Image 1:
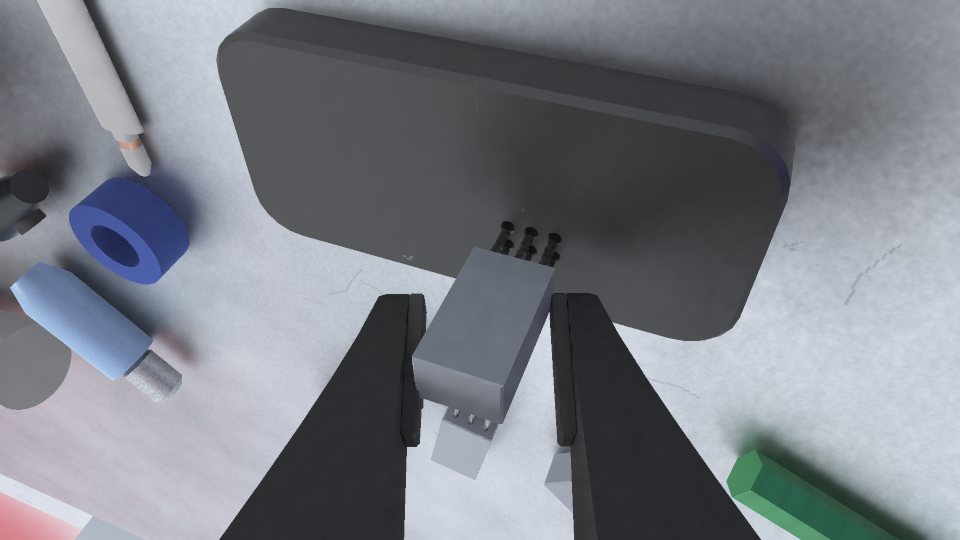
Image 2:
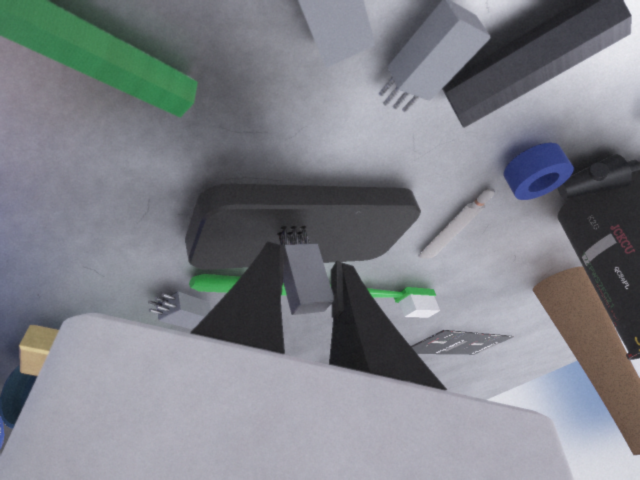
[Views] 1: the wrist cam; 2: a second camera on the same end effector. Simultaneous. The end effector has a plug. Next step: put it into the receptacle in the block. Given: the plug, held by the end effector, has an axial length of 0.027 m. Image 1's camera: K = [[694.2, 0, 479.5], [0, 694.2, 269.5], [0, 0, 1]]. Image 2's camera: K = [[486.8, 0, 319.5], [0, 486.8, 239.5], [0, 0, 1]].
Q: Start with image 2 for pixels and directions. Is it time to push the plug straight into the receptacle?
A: Yes. It's lined up and straight, so push it straight in.
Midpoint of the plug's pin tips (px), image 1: (528, 246)
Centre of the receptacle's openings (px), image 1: (530, 241)
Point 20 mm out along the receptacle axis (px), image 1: (480, 343)
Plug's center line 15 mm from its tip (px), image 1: (492, 321)
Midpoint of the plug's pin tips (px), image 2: (292, 233)
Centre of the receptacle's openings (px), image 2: (291, 230)
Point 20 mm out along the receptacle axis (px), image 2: (307, 284)
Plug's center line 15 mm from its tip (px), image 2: (303, 273)
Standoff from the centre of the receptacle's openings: 1.1 mm
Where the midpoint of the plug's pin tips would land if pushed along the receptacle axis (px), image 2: (291, 230)
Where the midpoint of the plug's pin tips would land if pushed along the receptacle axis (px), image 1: (530, 242)

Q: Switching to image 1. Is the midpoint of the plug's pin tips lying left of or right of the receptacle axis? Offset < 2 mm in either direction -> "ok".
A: ok
